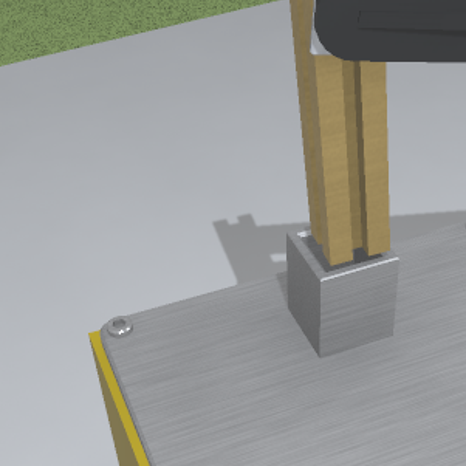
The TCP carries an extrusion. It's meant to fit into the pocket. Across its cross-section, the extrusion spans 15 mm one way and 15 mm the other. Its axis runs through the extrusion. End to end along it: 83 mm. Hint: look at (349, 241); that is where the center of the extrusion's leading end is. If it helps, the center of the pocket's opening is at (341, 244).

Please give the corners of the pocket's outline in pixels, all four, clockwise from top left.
(301, 234), (356, 219), (383, 253), (326, 269)
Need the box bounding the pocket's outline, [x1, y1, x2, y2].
[301, 219, 383, 269]
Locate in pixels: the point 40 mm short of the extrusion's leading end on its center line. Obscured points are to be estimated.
(340, 86)
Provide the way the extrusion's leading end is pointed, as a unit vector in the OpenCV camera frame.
[0.08, 0.75, 0.66]
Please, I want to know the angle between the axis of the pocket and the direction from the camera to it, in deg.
53°
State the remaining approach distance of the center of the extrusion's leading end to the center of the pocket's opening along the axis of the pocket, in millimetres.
4 mm
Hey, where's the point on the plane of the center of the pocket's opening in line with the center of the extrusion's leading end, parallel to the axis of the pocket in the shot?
(349, 254)
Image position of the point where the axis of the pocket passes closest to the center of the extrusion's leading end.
(342, 231)
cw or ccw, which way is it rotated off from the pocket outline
cw
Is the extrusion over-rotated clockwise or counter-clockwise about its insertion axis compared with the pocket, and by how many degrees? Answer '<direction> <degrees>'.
clockwise 6
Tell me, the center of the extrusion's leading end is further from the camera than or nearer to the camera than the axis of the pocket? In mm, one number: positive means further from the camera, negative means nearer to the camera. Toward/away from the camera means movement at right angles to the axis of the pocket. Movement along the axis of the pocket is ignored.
-4
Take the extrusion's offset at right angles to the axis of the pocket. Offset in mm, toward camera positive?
4 mm
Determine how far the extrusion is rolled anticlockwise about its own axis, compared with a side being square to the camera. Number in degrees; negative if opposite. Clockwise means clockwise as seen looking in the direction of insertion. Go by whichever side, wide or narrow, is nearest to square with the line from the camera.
18
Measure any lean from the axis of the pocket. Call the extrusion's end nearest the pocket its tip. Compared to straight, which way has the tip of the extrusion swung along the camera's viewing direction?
Toward the camera
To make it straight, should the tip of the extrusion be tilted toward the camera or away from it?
The tip should be tilted 2° away from the camera.
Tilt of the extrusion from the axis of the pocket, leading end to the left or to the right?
right
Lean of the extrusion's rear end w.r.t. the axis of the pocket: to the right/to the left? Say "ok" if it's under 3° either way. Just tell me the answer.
left
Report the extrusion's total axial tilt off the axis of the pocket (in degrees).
5°
